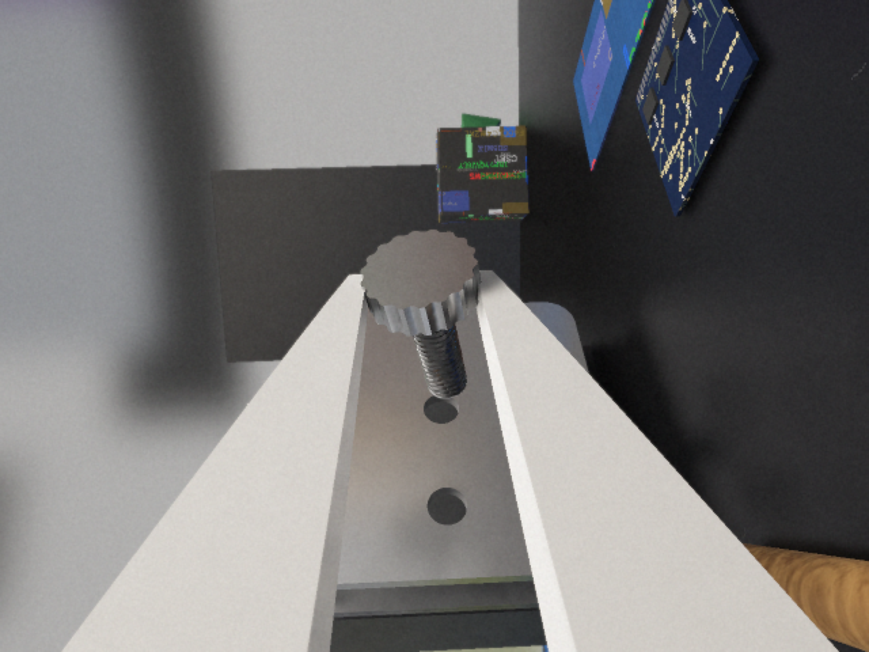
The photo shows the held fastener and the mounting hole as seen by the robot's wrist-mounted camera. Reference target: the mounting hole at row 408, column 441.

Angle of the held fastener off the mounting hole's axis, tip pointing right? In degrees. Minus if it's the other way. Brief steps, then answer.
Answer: Tip at (447, 383)
30 mm back along its center line: (429, 311)
If it were straight, that would be at (449, 313)
The difference has a component of 19.9 px left
At about 3.89 px/mm, that's 19.9 / 3.89 = 5.1 mm
Its back end leans asin(5.1 / 30) = 10° that way, so its tip points right
Answer: 10
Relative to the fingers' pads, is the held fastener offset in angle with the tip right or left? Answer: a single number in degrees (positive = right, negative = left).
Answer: 10
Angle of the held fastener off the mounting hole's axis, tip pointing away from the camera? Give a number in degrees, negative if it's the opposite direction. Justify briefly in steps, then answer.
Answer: Tip at (447, 383)
30 mm back along its center line: (429, 311)
If it were straight, that would be at (449, 313)
The difference has a component of 2.7 px away from the camera
At about 2.84 px/mm, that's 2.7 / 2.84 = 1.0 mm
Its back end leans asin(1.0 / 30) = 2° that way, so its tip points toward the camera
Answer: -2
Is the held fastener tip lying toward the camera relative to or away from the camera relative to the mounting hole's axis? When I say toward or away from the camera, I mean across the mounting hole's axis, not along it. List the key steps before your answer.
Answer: Tip at (447, 383), mounting hole at (441, 408)
Gap along the axis ≈ 36.4 mm
Pushed straight in, it lands at (446, 448)
Its miss has a component of 39.3 px toward the camera
Scale that way ≈ 2.47 px/mm
Offset = 39.3 / 2.47 = 15.9 mm
Answer: toward
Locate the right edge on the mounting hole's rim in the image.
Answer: (459, 408)
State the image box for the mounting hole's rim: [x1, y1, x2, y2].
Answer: [423, 394, 459, 423]
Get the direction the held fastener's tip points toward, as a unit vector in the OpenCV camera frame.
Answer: [0.17, 0.68, 0.71]
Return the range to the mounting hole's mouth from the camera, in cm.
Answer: 21.8 cm
